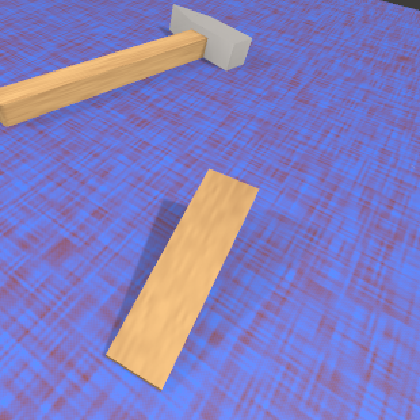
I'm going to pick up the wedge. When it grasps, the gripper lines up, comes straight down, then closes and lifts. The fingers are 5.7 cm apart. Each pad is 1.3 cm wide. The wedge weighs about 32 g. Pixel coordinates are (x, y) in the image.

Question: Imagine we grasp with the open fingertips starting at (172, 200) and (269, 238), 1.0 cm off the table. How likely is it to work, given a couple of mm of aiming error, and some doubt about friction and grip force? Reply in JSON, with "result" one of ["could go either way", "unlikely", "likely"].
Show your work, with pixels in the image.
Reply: Way in: clear.
The fingers overlap it by 2.3 cm from their tips.
Width at the pads: 2.8 cm
Once gripped, the pads press on it head-on.
Weight: about 32 g
Center of mass: (197, 251), 2.8 cm horizontally from the middle of where it's gripped
The pads can hold that.
Answer: {"result": "likely"}
